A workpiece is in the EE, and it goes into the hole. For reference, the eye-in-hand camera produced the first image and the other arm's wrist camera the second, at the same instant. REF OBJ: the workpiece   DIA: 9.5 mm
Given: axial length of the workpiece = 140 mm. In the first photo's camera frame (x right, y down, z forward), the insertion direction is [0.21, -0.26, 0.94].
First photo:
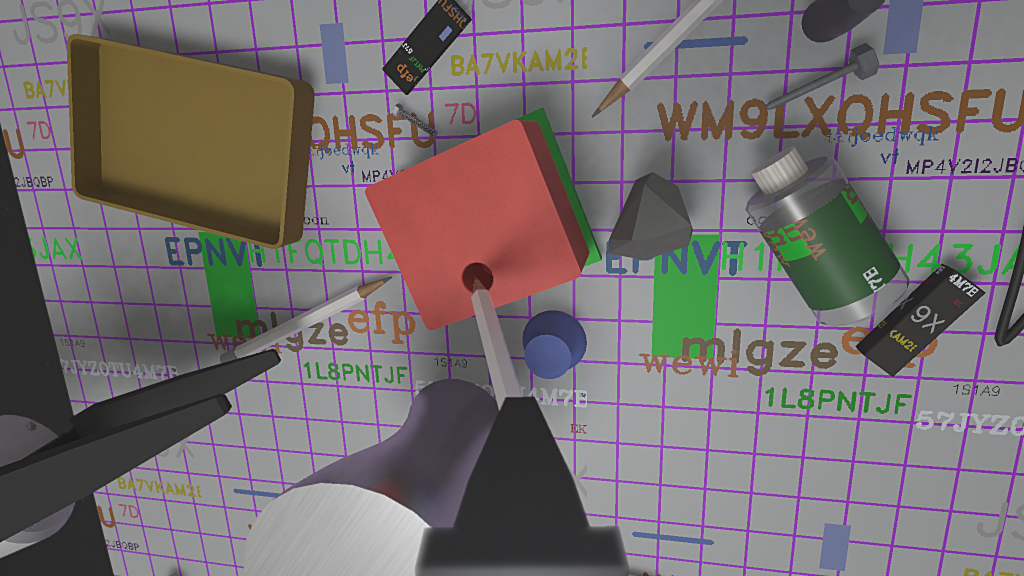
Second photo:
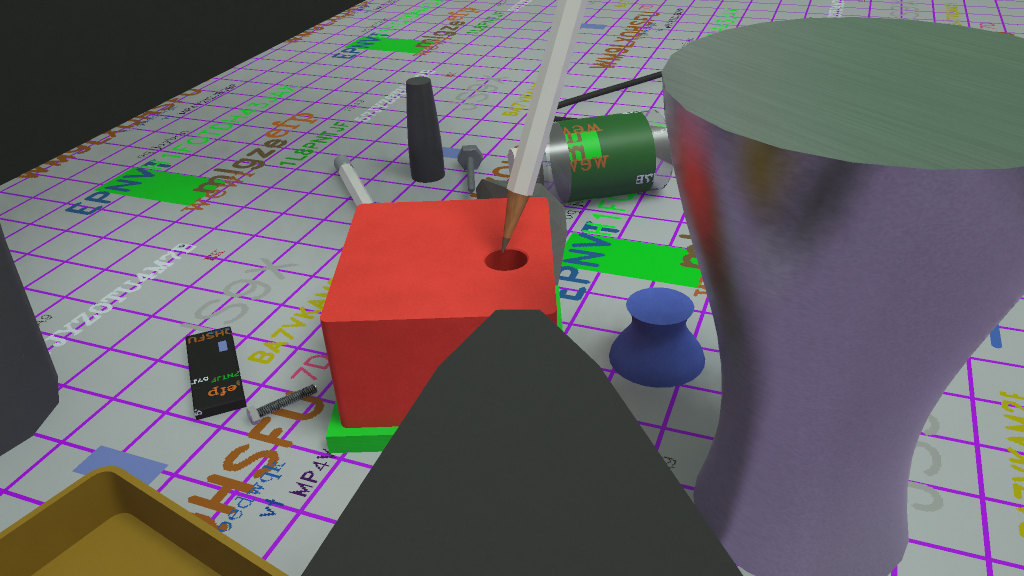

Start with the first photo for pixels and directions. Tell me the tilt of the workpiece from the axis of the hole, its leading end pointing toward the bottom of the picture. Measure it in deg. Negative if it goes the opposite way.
-10.0

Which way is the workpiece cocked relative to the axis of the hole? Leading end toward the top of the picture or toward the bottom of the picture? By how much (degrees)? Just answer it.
up, 10.0 degrees

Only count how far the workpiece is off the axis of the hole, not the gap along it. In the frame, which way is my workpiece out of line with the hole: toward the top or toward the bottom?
top

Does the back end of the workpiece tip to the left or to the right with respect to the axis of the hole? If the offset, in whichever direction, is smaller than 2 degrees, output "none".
right

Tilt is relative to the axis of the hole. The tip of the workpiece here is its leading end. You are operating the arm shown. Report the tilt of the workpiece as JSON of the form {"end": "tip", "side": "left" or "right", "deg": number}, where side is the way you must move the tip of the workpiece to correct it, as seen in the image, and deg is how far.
{"end": "tip", "side": "right", "deg": 21.9}
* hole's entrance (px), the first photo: (477, 278)
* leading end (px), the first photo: (475, 277)
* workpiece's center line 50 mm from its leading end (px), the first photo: (489, 326)
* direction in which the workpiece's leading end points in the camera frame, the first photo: [-0.18, -0.43, 0.89]
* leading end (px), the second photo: (502, 251)
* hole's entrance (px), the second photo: (506, 258)
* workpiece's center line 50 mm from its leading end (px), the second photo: (540, 117)
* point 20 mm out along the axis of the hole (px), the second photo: (503, 209)
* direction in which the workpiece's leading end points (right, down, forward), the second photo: [-0.27, 0.93, 0.27]
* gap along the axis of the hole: 2.8 mm
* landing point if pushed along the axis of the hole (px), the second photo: (502, 258)
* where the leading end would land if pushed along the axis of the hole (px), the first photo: (477, 276)

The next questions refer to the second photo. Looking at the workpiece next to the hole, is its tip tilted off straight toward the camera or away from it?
Its tip is tilted off toward the camera.

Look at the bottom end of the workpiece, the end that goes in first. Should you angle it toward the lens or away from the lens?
away

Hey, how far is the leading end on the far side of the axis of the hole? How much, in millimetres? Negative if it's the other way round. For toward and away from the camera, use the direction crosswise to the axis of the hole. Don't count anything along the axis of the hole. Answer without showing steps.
0.3

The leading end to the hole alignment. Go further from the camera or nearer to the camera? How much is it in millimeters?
nearer, 0.3 mm
